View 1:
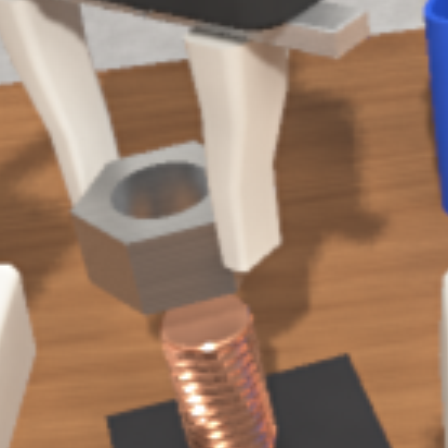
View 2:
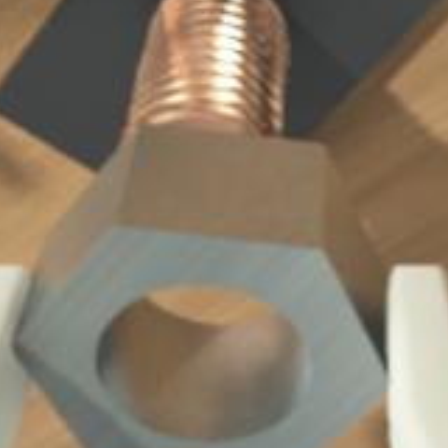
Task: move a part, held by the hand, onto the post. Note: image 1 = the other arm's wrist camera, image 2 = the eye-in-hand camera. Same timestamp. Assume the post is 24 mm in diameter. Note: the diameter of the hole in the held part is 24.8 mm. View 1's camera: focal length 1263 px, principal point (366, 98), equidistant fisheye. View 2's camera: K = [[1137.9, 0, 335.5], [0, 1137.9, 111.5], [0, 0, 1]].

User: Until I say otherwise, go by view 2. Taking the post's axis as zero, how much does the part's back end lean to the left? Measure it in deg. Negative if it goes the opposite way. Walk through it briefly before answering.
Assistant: Leading end at (218, 253)
20 mm back along its center line: (203, 365)
If it were straight, that would be at (203, 365)
The difference has a component of 0.0 px to the left
At about 8.72 px/mm, that's 0.0 / 8.72 = 0.0 mm
Its back end leans asin(0.0 / 20) = 0° that way
Answer: 0

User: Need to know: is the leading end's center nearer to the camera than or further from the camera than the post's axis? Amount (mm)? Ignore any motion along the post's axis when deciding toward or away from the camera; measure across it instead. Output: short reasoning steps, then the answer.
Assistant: View 2: leading end at (218, 253), post at (195, 181)
View 1: leading end at (177, 260), post at (204, 318)
Let g be the gap along the axis, d the offset away from view 2's camera, and s the offset to the right in view 2
s ≈ 4.6 mm
In view 2 it looks 8.8 mm out along the axis: 0.6 g + 0.8 d - 0.02 s = 8.8
In view 1 it looks -3.2 mm across the axis (right is positive): 0.86 d - 0.51 s = -3.2
Solving: g = 16.1 mm, d = -1.0 mm
Answer: nearer, 1.0 mm
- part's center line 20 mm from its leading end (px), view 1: (161, 191)
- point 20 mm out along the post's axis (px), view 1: (189, 252)
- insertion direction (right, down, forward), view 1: [0.11, 0.88, 0.47]
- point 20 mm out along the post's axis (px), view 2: (179, 273)
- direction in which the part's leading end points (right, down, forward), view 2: [0.00, -0.54, 0.84]
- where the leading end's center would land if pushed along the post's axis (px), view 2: (228, 179)
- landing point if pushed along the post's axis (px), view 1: (190, 313)
